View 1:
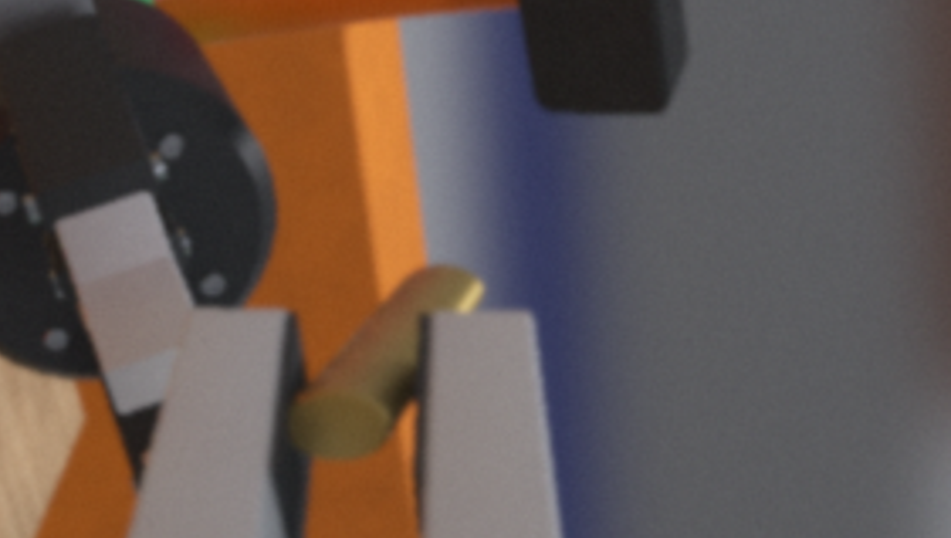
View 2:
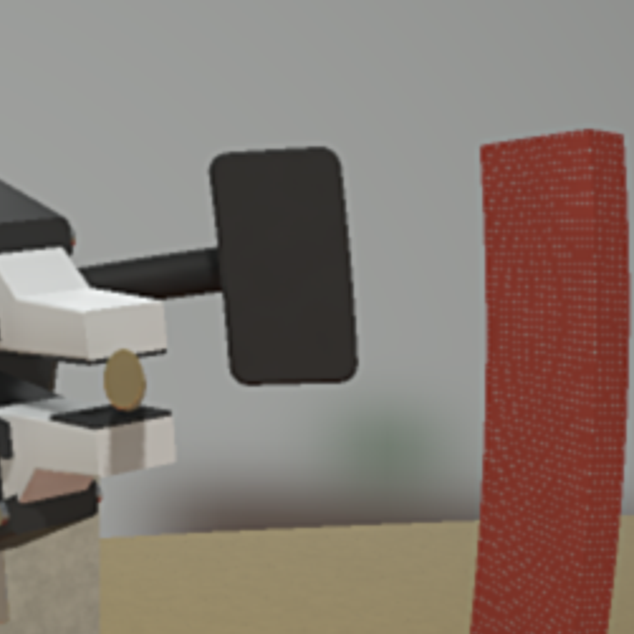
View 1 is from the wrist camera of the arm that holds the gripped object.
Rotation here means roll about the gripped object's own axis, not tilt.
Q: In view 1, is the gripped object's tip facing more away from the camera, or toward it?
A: away

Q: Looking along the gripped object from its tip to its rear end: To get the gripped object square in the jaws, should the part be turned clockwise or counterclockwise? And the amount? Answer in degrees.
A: 8° counterclockwise

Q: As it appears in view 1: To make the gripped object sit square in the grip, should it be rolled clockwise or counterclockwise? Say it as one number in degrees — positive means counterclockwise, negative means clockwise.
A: -8

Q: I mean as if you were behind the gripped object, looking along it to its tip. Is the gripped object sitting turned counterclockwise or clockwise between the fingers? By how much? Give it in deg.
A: 8° counterclockwise

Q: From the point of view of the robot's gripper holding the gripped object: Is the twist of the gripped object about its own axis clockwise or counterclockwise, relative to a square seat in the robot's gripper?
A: counterclockwise
